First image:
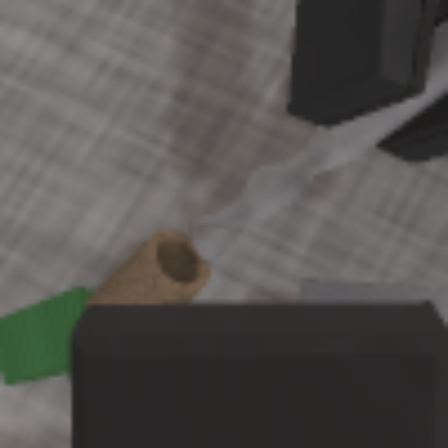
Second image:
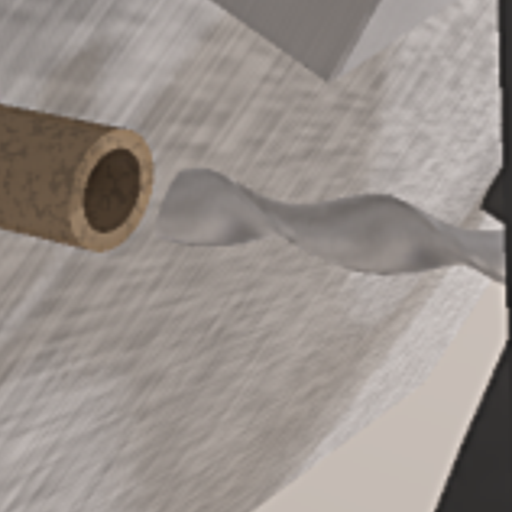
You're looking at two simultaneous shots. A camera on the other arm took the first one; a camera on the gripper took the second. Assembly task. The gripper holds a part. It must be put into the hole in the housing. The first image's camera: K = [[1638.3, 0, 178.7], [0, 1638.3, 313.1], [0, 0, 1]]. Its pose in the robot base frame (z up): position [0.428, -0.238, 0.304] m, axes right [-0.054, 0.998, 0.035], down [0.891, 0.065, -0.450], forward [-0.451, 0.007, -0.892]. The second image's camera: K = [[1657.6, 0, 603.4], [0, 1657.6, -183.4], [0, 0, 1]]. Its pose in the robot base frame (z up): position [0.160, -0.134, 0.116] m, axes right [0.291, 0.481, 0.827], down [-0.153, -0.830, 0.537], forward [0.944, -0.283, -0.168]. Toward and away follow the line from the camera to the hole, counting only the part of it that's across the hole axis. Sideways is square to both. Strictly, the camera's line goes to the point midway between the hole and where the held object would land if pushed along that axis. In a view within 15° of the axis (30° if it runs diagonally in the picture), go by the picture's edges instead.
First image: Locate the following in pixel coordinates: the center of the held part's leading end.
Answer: (200, 240)

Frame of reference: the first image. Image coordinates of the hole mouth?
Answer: (178, 261)

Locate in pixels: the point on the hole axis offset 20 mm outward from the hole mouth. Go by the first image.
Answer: (245, 196)

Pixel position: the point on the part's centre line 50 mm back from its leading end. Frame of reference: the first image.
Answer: (390, 99)

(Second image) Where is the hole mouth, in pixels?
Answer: (113, 190)

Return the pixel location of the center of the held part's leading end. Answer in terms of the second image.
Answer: (171, 202)

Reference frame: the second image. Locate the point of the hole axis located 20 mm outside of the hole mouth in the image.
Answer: (275, 226)

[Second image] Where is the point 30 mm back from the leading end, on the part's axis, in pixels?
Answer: (452, 244)

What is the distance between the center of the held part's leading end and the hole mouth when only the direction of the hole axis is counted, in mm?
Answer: 7.1 mm

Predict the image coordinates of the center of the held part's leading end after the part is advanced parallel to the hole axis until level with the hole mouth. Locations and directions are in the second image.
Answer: (116, 190)

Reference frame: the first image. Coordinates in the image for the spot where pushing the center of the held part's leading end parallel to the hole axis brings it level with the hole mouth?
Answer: (177, 263)

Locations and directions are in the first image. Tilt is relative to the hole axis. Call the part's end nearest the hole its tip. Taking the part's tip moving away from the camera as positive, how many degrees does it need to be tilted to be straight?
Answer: -8°

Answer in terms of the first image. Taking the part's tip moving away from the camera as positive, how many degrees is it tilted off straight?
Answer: 8°

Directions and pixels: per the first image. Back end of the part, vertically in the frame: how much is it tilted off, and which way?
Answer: 5°, down

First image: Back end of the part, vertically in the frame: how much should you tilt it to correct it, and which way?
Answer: 5°, up
